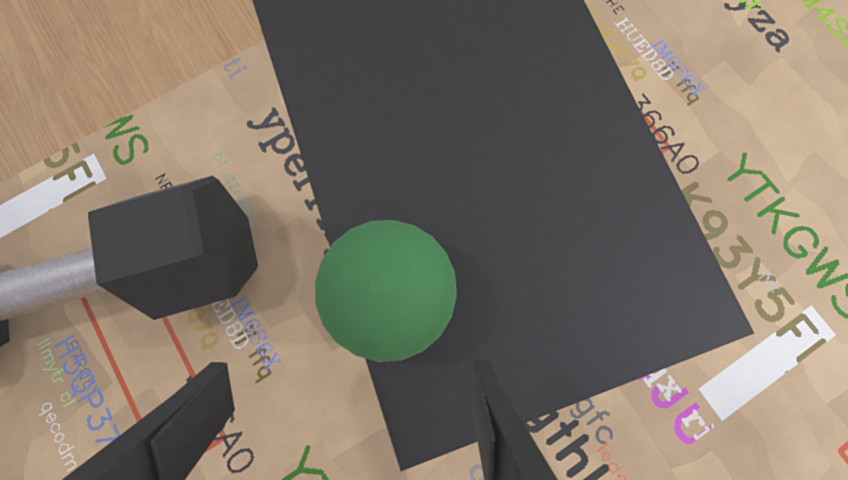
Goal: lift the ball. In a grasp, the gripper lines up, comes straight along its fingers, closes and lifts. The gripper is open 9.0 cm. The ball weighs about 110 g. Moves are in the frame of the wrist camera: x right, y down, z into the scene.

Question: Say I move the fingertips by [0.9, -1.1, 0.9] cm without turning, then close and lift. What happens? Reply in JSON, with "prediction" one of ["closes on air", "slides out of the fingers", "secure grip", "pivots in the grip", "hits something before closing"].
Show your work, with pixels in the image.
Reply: Open fingertips: [265, 350] and [491, 349]
Their height above the table: 7.0 cm
Way in: clear.
Between the pads: nothing. They close 0.8 cm short of it.
Answer: {"prediction": "closes on air"}

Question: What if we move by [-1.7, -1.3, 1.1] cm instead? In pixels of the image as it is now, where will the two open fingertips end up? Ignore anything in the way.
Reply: [204, 343] and [425, 341]

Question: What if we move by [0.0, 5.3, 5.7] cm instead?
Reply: [289, 442] and [457, 441]
